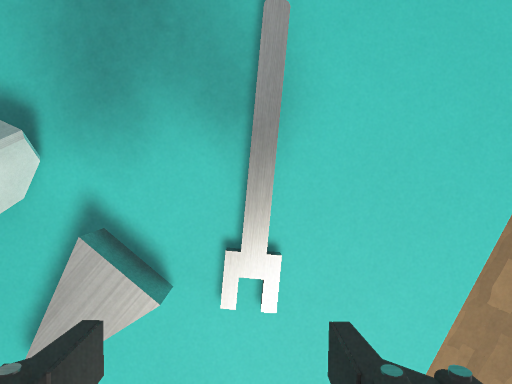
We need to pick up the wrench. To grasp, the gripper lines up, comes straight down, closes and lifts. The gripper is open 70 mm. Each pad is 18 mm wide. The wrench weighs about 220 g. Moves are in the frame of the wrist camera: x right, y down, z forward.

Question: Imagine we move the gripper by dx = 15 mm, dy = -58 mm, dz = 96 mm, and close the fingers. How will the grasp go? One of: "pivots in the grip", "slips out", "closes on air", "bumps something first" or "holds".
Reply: holds
